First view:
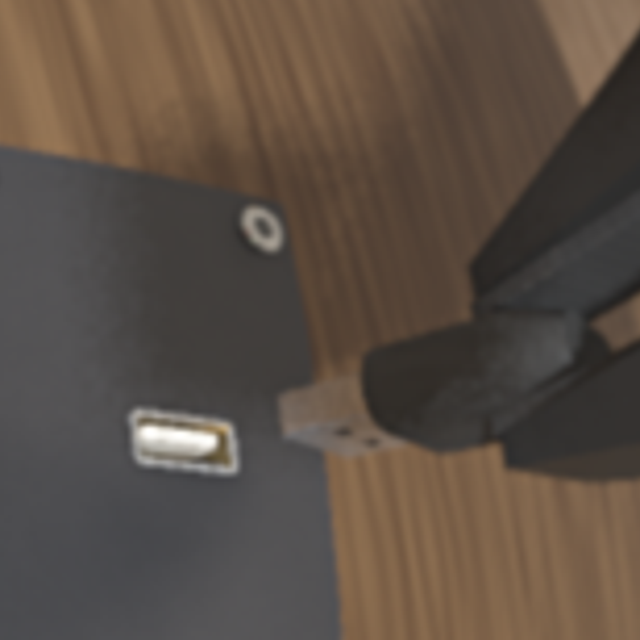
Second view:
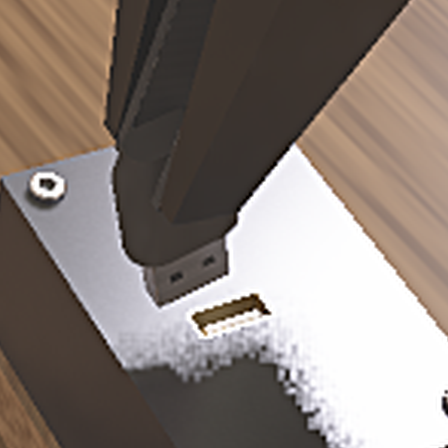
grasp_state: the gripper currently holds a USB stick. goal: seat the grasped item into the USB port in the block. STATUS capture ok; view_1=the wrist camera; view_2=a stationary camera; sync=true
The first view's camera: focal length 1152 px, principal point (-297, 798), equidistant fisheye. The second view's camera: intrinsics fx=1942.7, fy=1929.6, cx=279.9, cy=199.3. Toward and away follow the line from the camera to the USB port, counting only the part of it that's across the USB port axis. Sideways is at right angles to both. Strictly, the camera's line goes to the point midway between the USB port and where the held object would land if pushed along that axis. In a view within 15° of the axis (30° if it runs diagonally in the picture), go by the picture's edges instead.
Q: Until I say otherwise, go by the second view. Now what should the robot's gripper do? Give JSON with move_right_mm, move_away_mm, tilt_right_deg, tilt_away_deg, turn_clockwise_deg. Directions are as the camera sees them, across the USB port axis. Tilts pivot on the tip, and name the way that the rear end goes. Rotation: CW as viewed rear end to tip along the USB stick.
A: {"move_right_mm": 7.5, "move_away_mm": 6.0, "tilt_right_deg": 12, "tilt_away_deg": 8, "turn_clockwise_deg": -1}
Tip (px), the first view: (313, 427)
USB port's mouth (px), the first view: (185, 442)
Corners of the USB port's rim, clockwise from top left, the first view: (135, 415), (228, 427), (233, 468), (139, 457)
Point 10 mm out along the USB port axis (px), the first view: (234, 415)
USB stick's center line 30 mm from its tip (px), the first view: (560, 366)
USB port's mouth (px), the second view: (230, 314)
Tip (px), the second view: (187, 281)
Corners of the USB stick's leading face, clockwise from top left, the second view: (144, 288), (216, 253), (231, 274), (158, 309)
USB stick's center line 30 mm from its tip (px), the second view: (171, 150)
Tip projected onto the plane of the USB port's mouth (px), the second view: (175, 329)
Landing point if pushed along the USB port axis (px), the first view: (255, 454)
